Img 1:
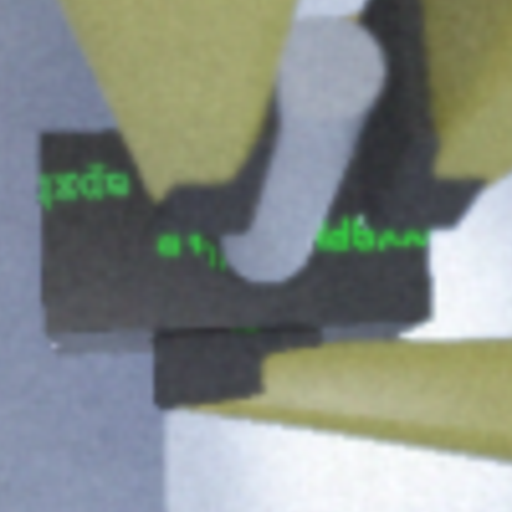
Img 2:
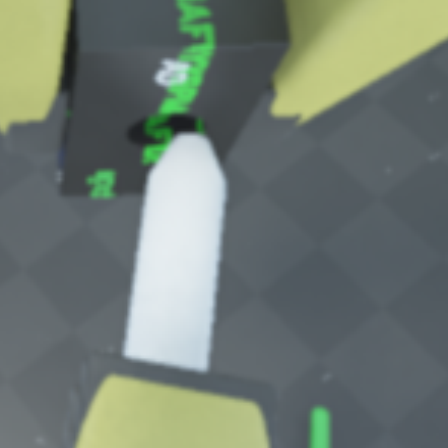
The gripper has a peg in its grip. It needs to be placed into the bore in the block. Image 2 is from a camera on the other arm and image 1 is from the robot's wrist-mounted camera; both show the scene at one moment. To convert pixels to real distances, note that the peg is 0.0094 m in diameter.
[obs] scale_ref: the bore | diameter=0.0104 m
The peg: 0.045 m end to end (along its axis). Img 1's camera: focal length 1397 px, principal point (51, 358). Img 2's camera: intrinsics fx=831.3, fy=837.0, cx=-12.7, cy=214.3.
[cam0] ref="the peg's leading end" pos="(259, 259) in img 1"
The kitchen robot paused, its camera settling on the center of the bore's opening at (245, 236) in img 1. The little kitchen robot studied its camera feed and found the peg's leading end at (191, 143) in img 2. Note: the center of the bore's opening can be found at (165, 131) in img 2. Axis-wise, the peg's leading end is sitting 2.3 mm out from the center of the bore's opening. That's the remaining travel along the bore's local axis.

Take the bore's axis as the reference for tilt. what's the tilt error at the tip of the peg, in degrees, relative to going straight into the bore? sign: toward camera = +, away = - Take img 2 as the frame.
-4°
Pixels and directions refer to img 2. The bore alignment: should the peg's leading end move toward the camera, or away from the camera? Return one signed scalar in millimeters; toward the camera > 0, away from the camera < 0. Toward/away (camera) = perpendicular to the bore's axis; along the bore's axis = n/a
-0.6
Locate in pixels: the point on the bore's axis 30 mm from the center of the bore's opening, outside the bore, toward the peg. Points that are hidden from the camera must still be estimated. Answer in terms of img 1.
(274, 182)
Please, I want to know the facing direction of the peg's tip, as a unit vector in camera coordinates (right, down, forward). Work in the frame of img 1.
[0.03, 0.28, 0.96]
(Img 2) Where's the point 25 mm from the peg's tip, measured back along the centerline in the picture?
(169, 328)
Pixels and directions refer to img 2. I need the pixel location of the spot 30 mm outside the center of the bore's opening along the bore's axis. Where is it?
(186, 358)
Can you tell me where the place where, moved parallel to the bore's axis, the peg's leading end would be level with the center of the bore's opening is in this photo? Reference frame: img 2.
(189, 126)
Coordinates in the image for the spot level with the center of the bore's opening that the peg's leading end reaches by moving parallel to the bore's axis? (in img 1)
(257, 262)
